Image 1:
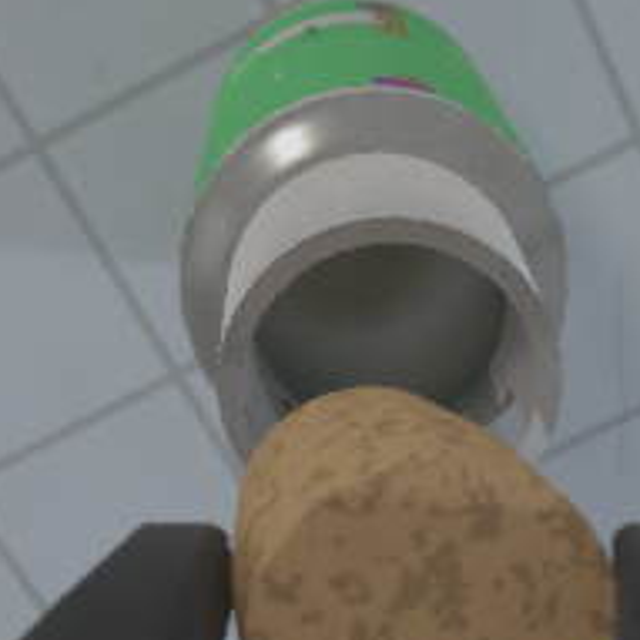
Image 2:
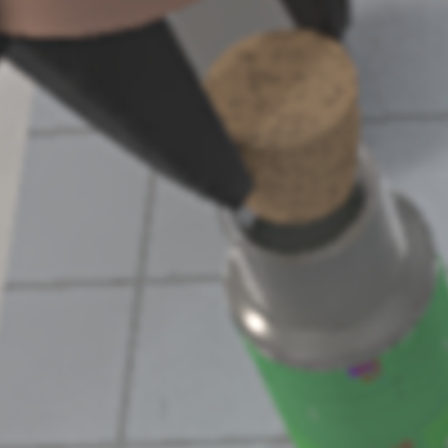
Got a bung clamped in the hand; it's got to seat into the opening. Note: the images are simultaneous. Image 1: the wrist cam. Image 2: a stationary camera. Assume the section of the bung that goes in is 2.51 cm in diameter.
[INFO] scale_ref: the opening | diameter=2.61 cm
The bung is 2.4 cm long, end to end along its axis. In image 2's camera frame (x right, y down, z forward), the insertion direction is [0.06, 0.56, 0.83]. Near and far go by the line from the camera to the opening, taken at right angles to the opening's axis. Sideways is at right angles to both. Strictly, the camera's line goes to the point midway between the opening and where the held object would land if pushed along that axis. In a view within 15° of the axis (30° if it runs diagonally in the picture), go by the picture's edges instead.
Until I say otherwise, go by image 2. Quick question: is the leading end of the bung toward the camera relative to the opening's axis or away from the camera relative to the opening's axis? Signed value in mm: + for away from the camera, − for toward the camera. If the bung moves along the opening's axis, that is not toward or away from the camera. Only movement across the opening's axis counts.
-5.9
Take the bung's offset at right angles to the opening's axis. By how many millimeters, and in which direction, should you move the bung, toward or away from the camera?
5.9 mm away from the camera
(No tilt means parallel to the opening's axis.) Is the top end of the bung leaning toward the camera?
No
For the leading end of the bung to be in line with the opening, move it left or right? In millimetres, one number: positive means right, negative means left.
-0.9
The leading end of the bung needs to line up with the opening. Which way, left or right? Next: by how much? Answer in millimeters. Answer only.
left, 0.9 mm
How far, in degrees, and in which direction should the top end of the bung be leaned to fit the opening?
7° to the left
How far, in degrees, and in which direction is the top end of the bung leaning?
7° to the right
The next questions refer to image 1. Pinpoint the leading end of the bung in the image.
[363, 508]
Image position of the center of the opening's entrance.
[391, 388]
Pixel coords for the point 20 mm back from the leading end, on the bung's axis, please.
[420, 612]
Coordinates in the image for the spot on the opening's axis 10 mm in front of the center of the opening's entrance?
[397, 429]
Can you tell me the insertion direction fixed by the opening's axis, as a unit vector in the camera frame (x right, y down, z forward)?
[-0.09, -0.44, 0.89]
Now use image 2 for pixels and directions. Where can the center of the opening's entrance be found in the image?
[298, 191]
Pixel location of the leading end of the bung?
[297, 176]
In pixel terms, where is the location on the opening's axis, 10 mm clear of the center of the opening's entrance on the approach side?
[287, 164]
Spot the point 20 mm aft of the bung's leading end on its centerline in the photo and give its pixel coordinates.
[282, 104]
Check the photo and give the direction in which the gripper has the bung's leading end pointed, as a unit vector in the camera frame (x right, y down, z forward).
[0.00, 0.69, 0.73]
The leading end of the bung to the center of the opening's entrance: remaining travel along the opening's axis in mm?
14.6 mm
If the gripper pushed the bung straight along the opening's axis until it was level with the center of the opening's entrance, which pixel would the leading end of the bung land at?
[313, 215]
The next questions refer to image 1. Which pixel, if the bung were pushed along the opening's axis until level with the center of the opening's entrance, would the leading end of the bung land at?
[357, 443]
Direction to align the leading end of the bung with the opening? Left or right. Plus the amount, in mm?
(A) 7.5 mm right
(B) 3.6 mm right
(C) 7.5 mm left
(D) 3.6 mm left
B
